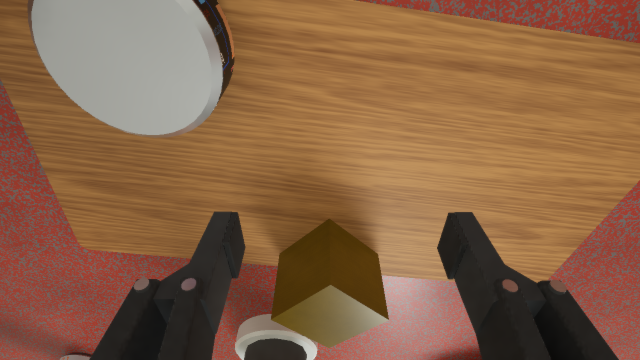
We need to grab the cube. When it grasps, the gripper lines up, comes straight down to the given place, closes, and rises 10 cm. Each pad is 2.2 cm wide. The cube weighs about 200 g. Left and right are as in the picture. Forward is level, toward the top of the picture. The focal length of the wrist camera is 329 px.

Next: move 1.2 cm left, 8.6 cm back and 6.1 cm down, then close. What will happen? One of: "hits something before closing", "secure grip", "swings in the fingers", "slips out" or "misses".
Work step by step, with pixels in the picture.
Open fingertips: [258, 250] and [375, 250]
Their height above the table: 2.7 cm
Way in: clear.
The fingers overlap it by 3.4 cm from their tips.
They meet a corner or a slope.
That's too steep for friction to hold.
Answer: slips out

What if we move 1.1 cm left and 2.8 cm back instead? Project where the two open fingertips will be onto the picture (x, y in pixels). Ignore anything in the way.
[227, 270] and [405, 271]

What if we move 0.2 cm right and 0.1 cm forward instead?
[247, 227] and [448, 228]

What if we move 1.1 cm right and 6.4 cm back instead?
[279, 311] and [436, 312]
